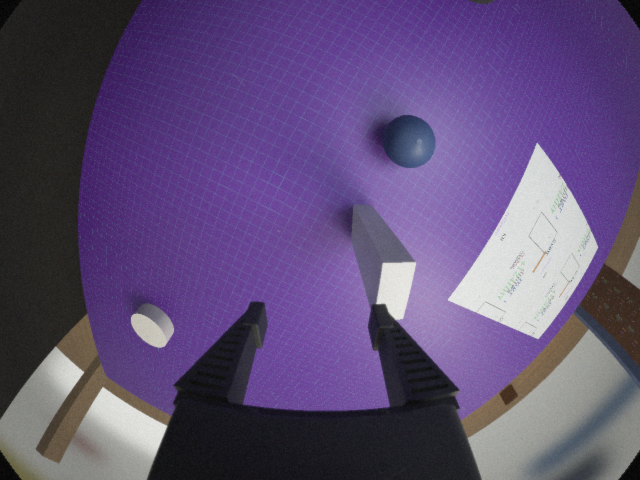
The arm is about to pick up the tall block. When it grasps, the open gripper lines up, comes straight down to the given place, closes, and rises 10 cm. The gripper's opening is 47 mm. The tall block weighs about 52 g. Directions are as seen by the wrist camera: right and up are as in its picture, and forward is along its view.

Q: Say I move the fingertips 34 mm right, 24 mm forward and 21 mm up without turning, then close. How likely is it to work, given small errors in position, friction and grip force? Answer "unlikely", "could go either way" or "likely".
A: likely

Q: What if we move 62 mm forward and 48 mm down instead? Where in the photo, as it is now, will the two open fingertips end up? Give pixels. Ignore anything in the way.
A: (287, 348) and (350, 349)

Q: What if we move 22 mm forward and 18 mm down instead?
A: (276, 332) and (360, 333)
